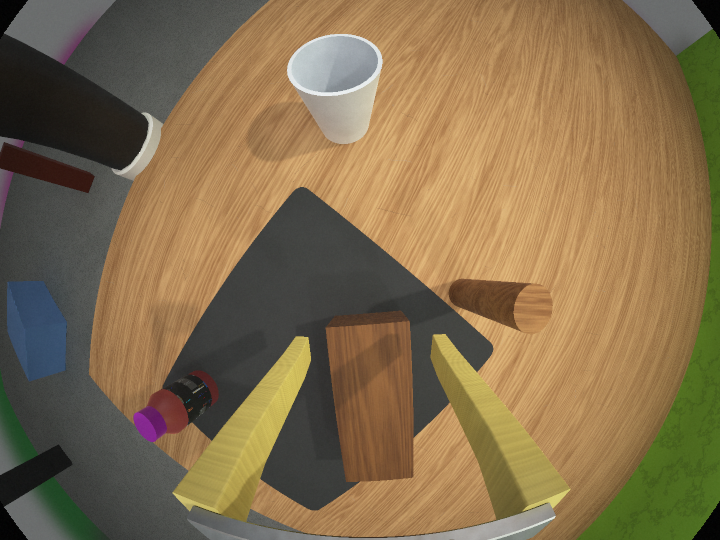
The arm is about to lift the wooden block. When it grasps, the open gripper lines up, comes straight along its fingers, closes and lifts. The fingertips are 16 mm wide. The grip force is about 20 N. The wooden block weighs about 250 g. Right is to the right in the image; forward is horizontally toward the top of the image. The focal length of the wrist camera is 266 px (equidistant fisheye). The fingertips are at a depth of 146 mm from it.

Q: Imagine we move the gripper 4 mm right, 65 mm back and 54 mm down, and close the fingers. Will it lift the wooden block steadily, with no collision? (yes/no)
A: yes

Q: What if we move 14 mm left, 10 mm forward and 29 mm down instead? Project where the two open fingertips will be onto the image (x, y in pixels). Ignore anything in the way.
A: (298, 321) and (401, 320)

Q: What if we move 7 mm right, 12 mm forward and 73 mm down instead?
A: (337, 310) and (420, 308)
